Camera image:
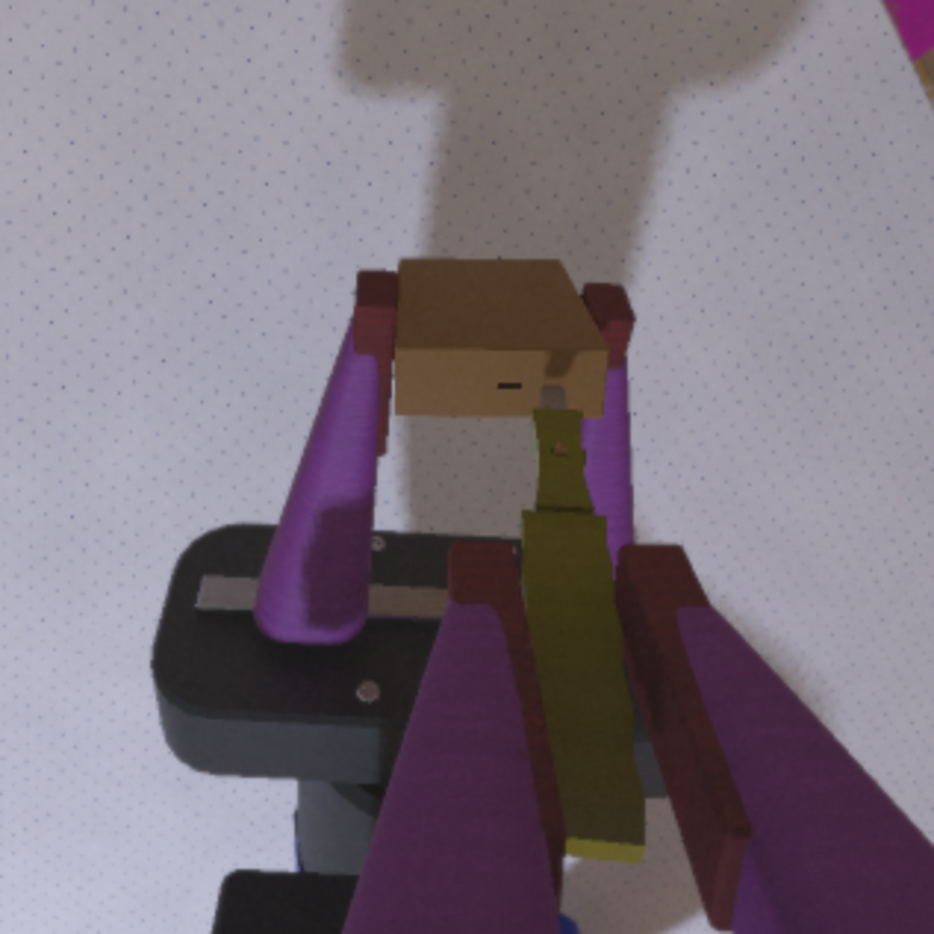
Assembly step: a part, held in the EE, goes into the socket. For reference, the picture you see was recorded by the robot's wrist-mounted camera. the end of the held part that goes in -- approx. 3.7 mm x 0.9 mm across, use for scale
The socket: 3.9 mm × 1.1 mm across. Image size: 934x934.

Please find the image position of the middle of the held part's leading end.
(552, 385)
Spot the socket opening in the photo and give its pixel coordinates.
(509, 385)
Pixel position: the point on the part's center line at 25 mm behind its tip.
(561, 507)
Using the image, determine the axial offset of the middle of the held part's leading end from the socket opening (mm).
1.0
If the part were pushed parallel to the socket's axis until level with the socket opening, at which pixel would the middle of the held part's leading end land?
(551, 382)
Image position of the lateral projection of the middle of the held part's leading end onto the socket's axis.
(510, 388)
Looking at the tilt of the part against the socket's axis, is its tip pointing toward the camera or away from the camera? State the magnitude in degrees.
11° toward
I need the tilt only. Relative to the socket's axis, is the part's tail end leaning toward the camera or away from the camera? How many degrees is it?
11° away
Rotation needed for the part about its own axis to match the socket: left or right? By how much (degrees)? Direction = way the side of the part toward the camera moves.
Hard to tell from this view: somewhere between 14° left and 18° right. A closer look or another angle would help.
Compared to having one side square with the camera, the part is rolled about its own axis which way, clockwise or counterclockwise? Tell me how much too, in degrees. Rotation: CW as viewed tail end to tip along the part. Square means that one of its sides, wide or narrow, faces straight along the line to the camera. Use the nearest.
Can't tell exactly from this view: probably between 15° clockwise and 18° counterclockwise. I'd look again from closer, or from another side.
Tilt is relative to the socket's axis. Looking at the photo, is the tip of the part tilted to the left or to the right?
To the right.
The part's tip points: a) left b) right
b
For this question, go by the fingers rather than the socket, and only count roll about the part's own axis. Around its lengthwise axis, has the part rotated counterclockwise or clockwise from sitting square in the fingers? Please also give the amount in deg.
Hard to tell from this view: probably between 6° clockwise and 27° counterclockwise. I'd look again from closer, or from another side.
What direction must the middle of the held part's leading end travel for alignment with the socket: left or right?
Left
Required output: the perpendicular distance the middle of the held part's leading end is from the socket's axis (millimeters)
6.4
